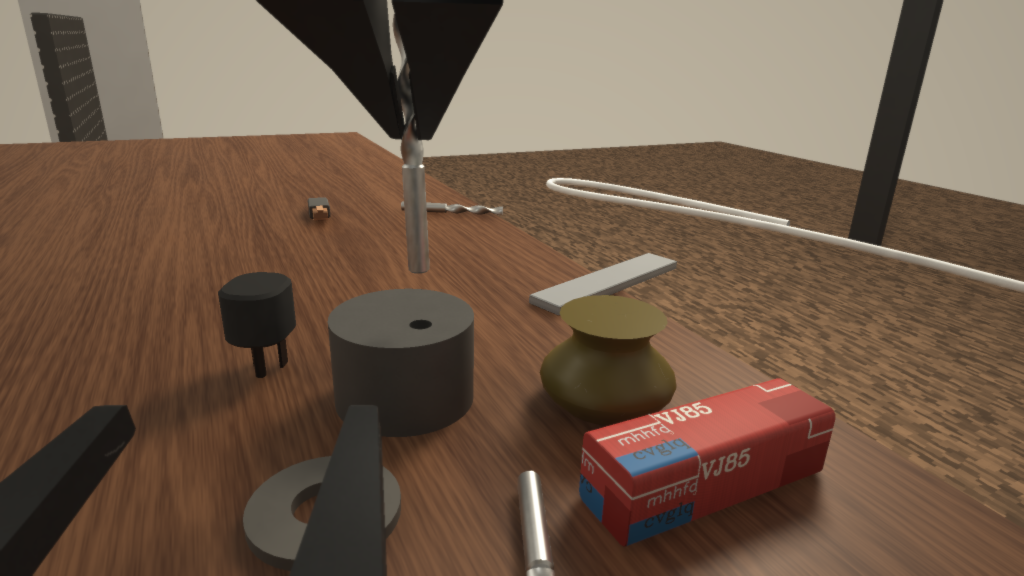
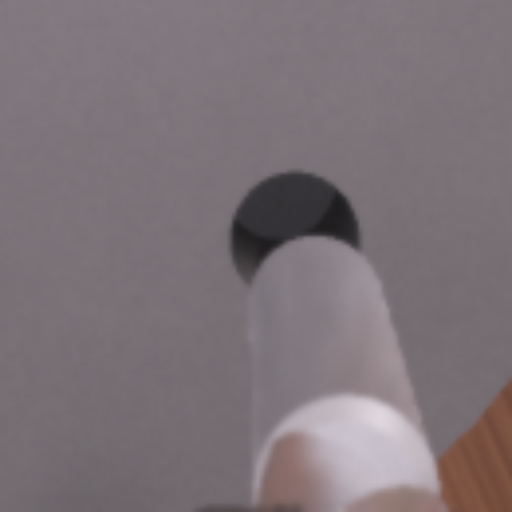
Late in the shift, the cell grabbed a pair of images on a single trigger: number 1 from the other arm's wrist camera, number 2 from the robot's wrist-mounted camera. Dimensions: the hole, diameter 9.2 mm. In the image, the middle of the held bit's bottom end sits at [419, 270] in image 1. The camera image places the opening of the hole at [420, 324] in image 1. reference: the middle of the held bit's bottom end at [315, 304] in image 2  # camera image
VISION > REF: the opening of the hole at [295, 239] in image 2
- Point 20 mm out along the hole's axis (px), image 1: [419, 278]
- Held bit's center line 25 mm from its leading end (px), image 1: [415, 208]
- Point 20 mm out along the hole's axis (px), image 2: [313, 307]
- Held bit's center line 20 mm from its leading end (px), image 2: [328, 383]
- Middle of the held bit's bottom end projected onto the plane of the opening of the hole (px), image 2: [294, 228]
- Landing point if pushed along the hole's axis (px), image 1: [420, 323]
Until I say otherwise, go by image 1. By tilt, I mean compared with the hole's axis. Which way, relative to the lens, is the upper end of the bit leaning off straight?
Away from the lens
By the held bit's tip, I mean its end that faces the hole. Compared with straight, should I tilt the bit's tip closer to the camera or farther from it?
Farther from the camera.
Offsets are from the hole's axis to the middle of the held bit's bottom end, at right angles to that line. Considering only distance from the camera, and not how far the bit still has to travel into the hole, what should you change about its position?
Move it closer to the camera
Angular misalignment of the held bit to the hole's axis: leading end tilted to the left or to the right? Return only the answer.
Right
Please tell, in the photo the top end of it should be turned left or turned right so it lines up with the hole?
right
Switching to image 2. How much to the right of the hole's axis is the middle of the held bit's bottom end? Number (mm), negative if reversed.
-0.1
